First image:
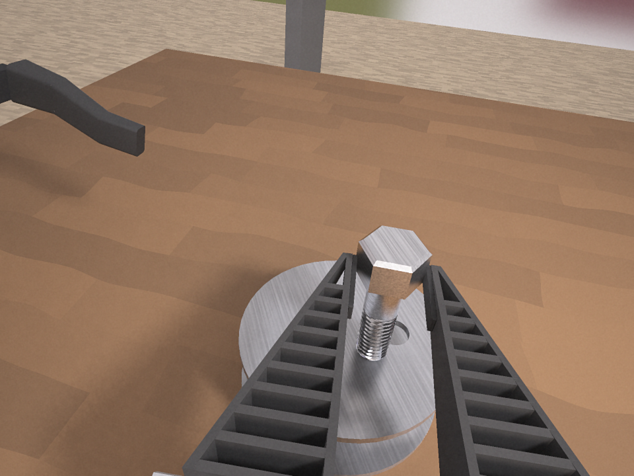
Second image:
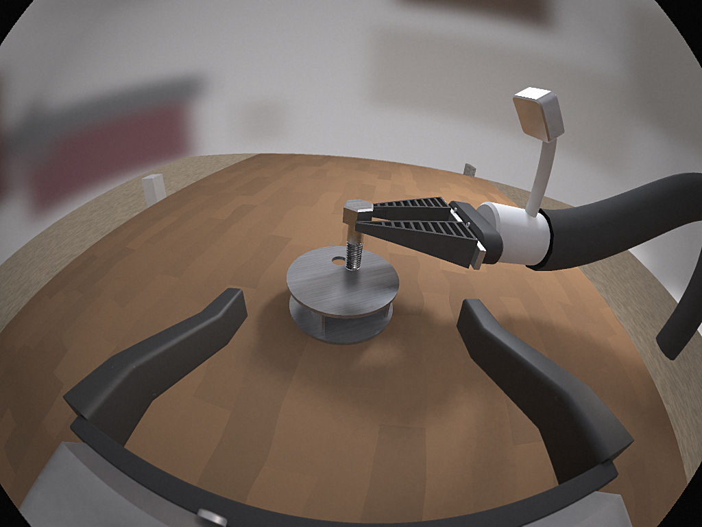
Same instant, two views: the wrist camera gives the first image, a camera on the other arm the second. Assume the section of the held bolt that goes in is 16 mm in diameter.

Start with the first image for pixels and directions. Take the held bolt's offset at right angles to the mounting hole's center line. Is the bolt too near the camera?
Yes
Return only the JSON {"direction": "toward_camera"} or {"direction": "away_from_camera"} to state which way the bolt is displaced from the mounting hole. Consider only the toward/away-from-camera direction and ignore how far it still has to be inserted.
{"direction": "toward_camera"}
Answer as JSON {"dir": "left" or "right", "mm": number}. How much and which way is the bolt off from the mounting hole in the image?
{"dir": "left", "mm": 8}
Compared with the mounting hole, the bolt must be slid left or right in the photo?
Right
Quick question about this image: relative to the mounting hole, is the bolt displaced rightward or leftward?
It's displaced leftward.
